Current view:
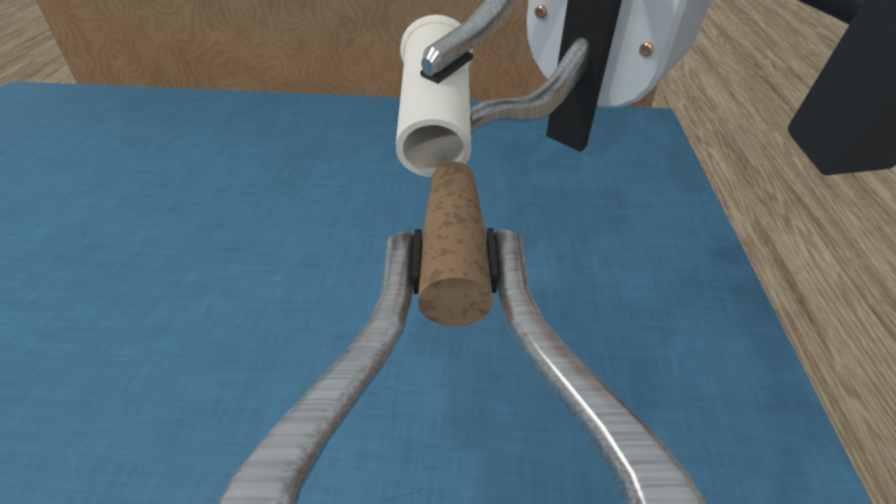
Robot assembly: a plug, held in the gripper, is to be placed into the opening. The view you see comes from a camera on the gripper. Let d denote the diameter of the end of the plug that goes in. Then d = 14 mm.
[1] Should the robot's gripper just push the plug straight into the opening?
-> Not yet. Swing the plug's tail end 8° away from the viewer, pivoting on its tip. Move the plug 5.0 mm to the left and 8.9 mm toward the viewer. Then push it straight in.
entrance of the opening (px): (433, 149)
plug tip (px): (453, 179)
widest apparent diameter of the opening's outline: 61 px
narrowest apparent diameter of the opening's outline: 47 px
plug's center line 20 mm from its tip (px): (454, 231)
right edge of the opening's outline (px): (464, 150)
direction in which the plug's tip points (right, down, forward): [0.00, -0.69, 0.72]
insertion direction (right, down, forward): [0.01, -0.79, 0.62]
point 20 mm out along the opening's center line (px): (431, 210)
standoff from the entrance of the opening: 0.9 mm
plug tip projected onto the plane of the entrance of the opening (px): (453, 176)
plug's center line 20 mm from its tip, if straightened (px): (453, 239)
